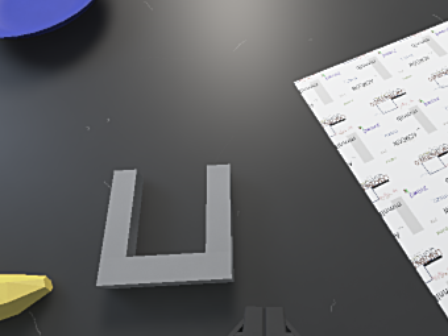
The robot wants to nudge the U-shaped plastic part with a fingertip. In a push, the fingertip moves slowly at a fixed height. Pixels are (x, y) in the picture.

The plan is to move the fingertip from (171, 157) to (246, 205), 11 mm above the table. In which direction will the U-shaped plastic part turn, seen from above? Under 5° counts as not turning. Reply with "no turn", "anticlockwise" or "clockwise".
clockwise
